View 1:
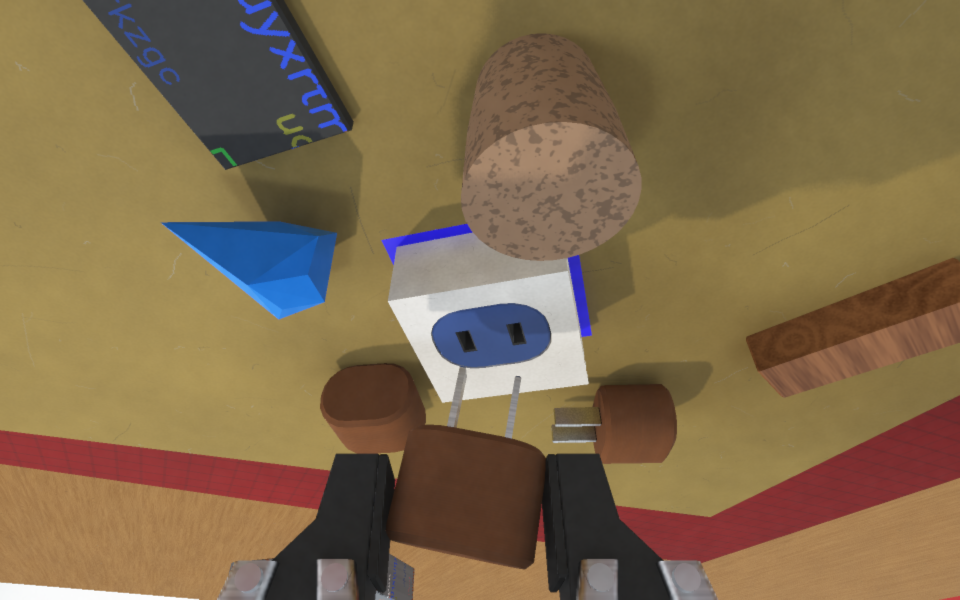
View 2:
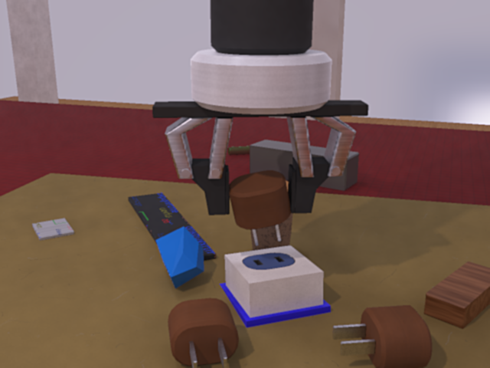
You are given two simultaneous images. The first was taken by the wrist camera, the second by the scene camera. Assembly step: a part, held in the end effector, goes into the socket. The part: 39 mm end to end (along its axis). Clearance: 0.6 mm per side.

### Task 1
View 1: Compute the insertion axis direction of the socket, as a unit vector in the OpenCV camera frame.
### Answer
[0.02, -0.73, 0.68]

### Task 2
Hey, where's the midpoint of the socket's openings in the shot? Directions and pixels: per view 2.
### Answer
(268, 260)

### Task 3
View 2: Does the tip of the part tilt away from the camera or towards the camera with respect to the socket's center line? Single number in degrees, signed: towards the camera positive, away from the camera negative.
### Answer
-17.4

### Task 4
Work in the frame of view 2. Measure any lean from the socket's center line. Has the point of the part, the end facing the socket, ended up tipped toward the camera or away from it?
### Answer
Away from it

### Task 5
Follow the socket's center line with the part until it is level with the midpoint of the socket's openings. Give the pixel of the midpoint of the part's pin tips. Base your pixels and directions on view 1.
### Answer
(490, 335)

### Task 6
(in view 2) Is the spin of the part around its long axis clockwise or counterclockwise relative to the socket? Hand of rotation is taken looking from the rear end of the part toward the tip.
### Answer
clockwise

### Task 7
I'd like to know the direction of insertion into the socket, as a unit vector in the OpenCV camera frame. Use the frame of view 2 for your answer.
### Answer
[0.02, 0.97, 0.23]

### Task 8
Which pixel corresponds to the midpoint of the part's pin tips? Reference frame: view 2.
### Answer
(267, 240)

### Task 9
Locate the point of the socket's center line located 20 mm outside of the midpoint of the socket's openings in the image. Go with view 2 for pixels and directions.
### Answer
(268, 226)

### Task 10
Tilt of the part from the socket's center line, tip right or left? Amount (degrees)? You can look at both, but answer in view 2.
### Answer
8.2° right

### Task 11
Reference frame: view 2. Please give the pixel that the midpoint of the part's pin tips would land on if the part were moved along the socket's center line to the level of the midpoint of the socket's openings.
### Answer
(268, 260)

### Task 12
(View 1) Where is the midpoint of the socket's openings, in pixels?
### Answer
(491, 338)

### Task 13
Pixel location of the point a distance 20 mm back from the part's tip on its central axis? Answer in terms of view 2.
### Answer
(261, 210)

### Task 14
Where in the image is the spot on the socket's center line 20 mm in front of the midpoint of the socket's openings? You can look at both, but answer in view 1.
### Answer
(491, 407)

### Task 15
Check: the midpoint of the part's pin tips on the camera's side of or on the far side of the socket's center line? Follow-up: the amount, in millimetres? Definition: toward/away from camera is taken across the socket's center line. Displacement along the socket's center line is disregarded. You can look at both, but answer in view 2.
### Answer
1 mm to the far side

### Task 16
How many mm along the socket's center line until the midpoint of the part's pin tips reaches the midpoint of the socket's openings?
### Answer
12 mm

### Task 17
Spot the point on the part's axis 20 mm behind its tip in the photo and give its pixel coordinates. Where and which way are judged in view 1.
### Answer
(474, 462)

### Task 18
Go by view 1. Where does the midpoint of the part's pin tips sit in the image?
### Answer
(490, 375)
